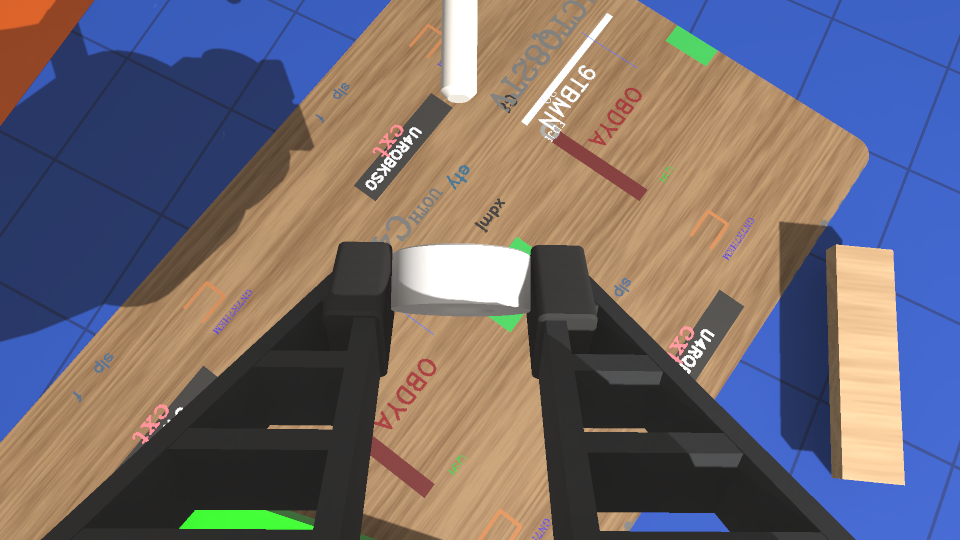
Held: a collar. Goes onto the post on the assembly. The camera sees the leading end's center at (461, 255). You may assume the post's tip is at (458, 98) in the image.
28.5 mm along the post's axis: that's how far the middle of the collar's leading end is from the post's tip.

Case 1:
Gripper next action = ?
It's lined up and straight, so guide it straight on.
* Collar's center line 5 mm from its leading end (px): (461, 283)
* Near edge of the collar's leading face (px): (462, 242)
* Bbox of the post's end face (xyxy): [447, 94, 469, 103]
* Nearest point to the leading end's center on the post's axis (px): (456, 254)
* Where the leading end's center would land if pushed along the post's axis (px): (463, 102)
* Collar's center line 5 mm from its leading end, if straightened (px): (461, 283)
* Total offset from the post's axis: 1.9 mm
